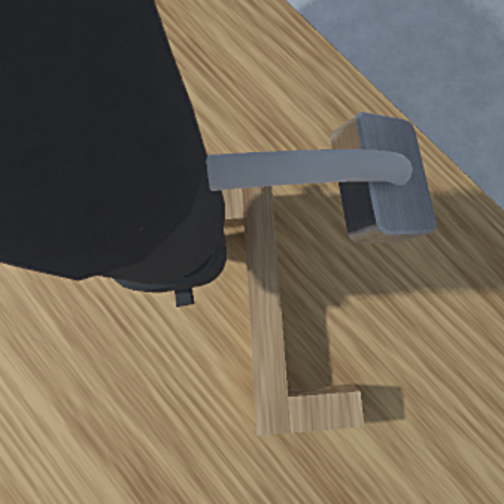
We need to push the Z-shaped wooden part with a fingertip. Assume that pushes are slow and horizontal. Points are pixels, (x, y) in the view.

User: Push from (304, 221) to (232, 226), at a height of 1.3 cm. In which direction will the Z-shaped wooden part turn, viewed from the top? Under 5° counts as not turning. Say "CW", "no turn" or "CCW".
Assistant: CCW

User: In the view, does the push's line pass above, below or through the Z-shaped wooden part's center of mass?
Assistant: Above it

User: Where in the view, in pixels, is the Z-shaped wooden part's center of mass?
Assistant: (265, 303)
